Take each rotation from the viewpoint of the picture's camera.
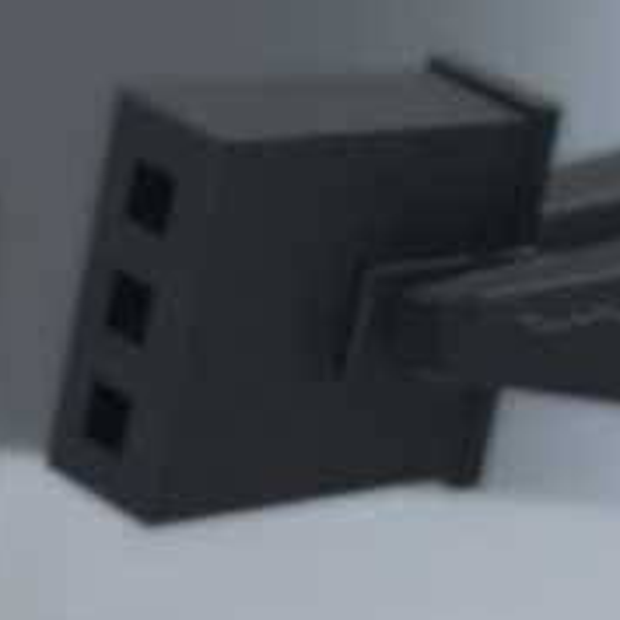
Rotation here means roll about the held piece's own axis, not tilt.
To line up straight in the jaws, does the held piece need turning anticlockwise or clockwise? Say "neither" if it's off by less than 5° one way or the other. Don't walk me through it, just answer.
Anticlockwise
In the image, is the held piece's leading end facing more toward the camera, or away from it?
Toward
